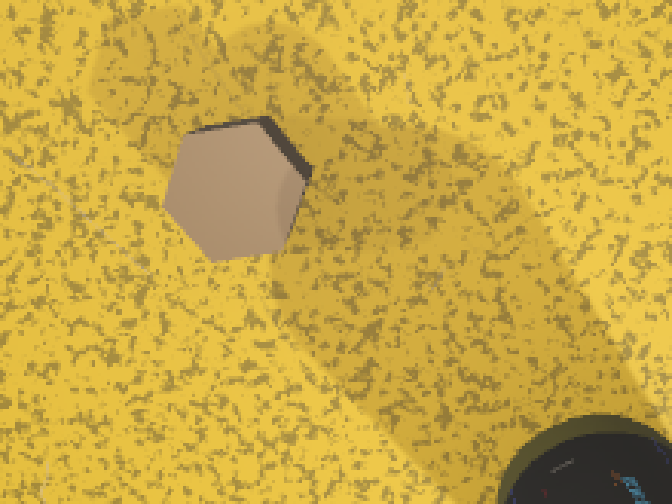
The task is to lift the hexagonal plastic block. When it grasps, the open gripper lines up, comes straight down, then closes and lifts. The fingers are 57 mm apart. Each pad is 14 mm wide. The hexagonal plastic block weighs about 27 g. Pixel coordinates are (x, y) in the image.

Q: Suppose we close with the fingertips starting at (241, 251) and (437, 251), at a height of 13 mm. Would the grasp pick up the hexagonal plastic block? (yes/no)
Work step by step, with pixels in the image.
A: Way in: a finger hits the hexagonal plastic block at (211, 262).
Answer: no
